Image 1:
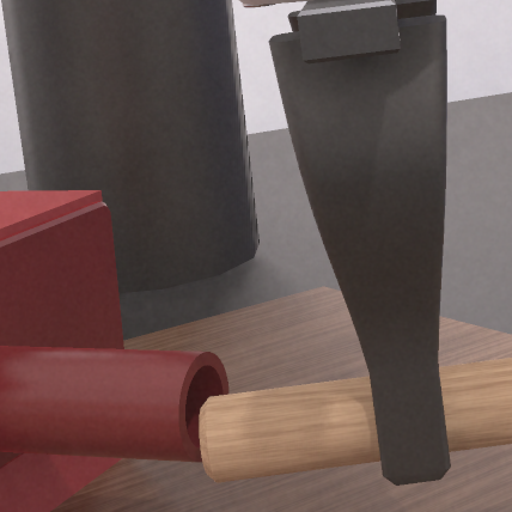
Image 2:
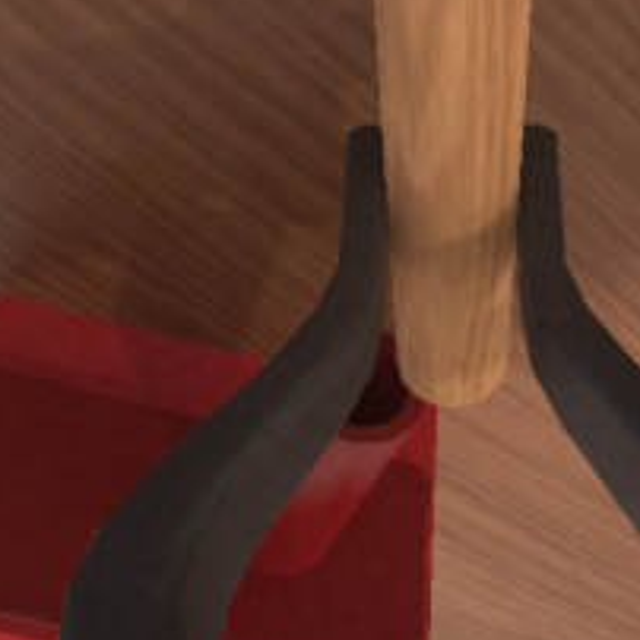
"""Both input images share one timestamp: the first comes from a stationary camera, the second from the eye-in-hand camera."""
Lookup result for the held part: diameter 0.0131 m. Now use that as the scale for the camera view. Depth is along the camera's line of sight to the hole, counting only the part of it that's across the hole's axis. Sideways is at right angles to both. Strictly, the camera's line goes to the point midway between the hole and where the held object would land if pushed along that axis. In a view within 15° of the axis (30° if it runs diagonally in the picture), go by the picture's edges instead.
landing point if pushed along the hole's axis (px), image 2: (438, 386)
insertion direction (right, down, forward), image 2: [-0.34, 0.68, 0.65]

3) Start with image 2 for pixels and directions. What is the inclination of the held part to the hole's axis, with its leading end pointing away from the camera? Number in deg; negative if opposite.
+11
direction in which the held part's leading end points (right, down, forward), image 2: [0.00, 0.69, 0.72]
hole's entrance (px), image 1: (204, 406)
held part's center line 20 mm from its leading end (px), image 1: (333, 423)
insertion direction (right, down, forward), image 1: [-0.95, 0.03, 0.30]
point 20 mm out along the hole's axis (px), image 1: (318, 411)
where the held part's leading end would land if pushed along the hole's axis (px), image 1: (175, 439)
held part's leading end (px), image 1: (205, 440)
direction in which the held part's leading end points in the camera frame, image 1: [-0.99, 0.12, -0.04]
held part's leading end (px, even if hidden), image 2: (452, 365)
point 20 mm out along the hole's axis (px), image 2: (408, 289)
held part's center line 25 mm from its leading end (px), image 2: (452, 244)

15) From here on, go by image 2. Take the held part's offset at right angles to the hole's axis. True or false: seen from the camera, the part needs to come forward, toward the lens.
True
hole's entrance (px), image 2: (357, 379)
